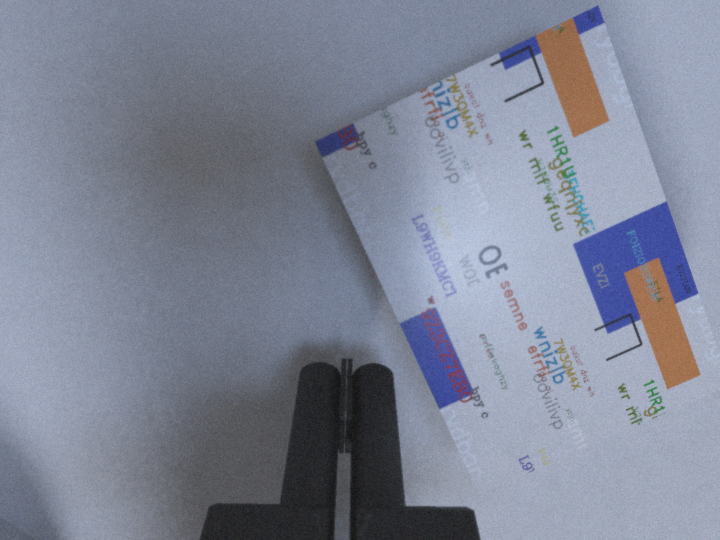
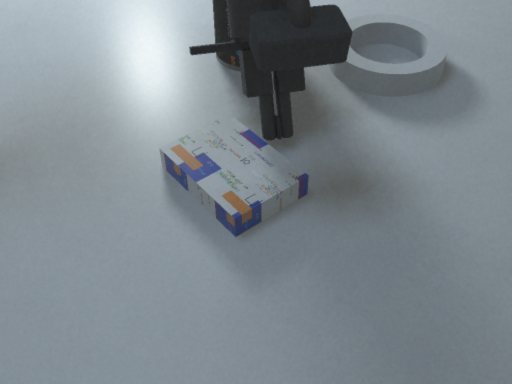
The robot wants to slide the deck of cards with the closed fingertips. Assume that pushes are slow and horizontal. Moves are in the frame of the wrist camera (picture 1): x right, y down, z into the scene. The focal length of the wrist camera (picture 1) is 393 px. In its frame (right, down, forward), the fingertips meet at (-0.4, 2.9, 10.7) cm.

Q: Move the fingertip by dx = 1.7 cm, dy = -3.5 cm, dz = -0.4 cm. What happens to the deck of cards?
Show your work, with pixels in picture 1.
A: The push goes from (346, 376) to (412, 244).
In picture 1, it goes mostly up.
The center of mass is at (516, 264).
The push's line passes left of the center of mass.
Pushing up, left of the center of mass, turns it clockwise.
Answer: It slides, and turns clockwise by about 20° (seen from above).

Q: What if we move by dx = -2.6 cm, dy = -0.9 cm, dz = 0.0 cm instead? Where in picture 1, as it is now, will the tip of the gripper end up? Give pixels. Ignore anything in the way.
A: (250, 343)

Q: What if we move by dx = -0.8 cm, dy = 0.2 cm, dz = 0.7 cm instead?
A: (319, 376)

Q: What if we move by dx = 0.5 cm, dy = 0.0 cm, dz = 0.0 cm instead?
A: (365, 376)
